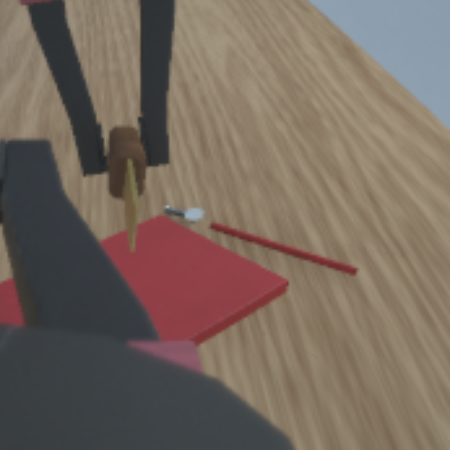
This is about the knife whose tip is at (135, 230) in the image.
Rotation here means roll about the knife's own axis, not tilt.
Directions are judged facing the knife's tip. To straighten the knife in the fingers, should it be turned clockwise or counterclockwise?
counterclockwise
